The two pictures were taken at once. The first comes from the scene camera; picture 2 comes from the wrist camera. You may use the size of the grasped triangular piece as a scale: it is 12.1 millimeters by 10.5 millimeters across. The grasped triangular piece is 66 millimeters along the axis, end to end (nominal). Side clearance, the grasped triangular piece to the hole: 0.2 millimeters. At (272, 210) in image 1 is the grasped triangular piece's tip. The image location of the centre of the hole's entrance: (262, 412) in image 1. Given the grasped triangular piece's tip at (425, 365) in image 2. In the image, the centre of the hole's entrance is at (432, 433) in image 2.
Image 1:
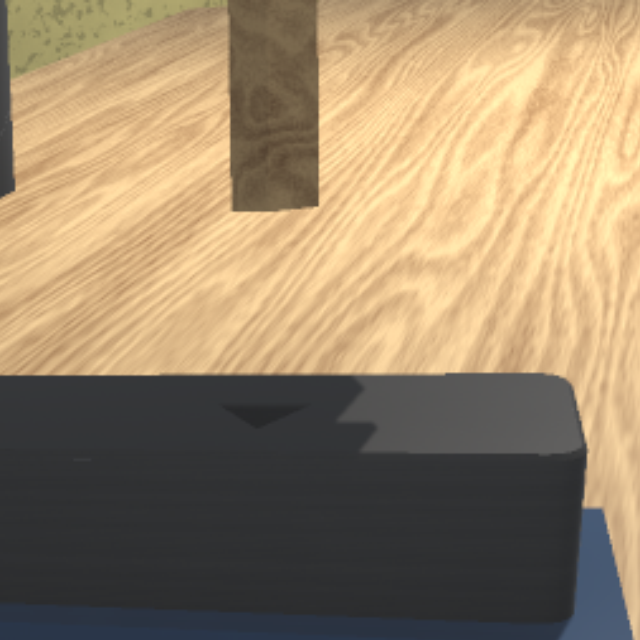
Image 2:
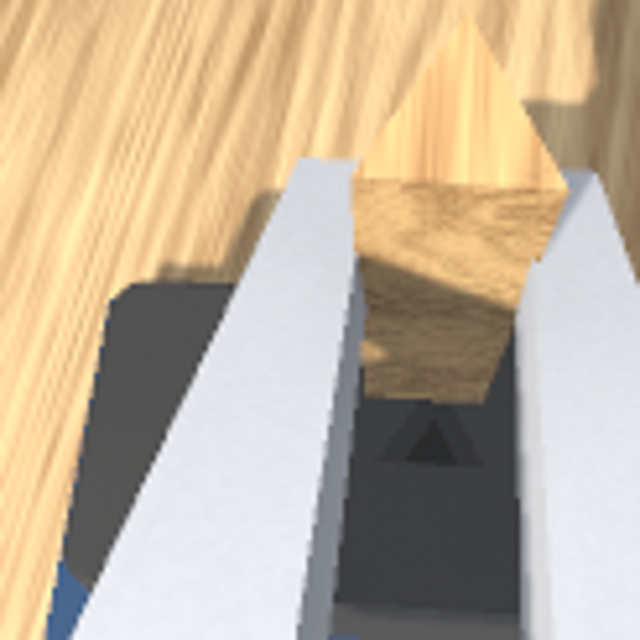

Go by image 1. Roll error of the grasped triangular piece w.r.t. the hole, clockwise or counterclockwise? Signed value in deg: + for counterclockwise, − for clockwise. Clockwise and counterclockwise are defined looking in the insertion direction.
1
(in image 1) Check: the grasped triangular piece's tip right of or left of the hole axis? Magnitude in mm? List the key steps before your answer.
Tip at (272, 210), hole at (262, 412)
Gap along the axis ≈ 29.2 mm
Pushed straight in, it lands at (271, 408)
Its miss has a component of 9.6 px right
Scale that way ≈ 6.98 px/mm
Offset = 9.6 / 6.98 = 1.4 mm
Answer: right, 1.4 mm
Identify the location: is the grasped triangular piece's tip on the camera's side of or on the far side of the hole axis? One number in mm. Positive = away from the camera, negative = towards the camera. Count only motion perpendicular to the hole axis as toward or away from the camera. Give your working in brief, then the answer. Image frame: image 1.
Image 1: tip at (272, 210), hole at (262, 412)
Image 2: tip at (425, 365), hole at (432, 433)
Let g be the gap along the axis, d the offset away from image 1's camera, and s the offset to the right in image 1
s ≈ 1.4 mm
In image 1 it looks 28.5 mm out along the axis: 0.95 g + 0.3 d = 28.5
In image 2 it looks 6.9 mm out along the axis: 0.3 g - 0.95 d - 0.08 s = 6.9
Solving: g = 29.4 mm, d = 1.9 mm
Answer: 1.9
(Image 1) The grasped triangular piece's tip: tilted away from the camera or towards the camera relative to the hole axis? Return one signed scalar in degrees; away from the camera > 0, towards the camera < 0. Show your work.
If it were straight, the grasped triangular piece would be seen about 79° from end-on
It's seen about 88° from end-on
Its top leans 88 - 79 = 9° away from the camera, so its tip points towards the camera
Answer: -9
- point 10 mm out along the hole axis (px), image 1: (262, 346)
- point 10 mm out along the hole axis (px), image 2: (434, 407)
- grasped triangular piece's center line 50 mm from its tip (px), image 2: (448, 214)
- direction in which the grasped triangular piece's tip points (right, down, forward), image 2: [-0.05, 0.33, 0.94]
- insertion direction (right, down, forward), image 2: [-0.03, 0.47, 0.88]
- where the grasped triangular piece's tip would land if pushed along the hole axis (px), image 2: (422, 450)
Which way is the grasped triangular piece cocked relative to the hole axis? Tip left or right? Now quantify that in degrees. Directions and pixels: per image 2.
left, 1 degree
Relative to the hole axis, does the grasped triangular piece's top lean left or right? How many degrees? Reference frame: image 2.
right, 1 degree
